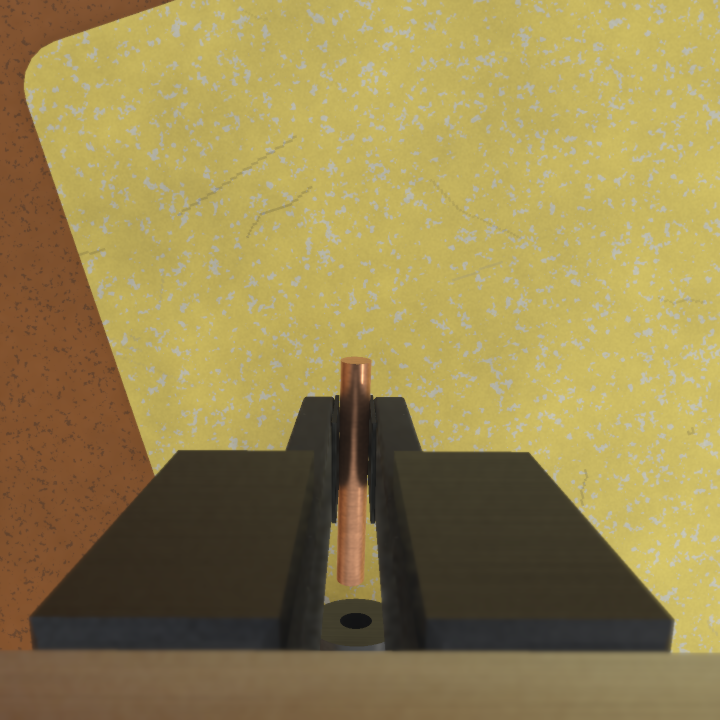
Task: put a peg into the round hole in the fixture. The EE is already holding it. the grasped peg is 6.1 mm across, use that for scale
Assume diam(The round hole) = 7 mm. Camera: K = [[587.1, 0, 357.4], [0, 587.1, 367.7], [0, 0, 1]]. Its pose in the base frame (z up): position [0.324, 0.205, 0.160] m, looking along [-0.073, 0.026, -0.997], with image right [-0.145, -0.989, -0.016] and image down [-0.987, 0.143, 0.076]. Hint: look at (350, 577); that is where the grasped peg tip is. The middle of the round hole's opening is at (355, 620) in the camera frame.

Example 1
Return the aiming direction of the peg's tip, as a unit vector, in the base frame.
[-0.97, 0.17, -0.18]
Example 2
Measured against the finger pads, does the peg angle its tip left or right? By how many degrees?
left, 1°
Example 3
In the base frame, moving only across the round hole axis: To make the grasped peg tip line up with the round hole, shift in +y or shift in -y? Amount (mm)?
-y, 1.3 mm
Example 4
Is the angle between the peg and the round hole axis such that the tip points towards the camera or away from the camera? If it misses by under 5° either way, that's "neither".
away
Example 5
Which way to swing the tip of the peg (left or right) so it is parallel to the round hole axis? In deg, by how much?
right, 1°
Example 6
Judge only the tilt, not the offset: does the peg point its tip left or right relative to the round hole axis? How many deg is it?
left, 1°
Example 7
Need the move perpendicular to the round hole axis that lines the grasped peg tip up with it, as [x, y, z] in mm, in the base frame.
[-0.2, -1.3, 0.7]
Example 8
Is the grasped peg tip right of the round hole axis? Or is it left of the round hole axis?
left
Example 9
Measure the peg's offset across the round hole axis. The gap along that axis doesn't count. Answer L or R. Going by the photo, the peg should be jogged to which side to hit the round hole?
R
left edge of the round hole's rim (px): (339, 620)
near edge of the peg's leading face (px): (350, 586)
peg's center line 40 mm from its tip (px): (355, 402)
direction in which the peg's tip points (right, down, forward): [-0.03, 0.97, 0.26]
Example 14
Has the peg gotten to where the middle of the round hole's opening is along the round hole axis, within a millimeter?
no
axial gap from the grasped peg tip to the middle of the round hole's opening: 9.3 mm
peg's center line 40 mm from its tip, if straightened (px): (351, 395)
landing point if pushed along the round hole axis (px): (350, 619)
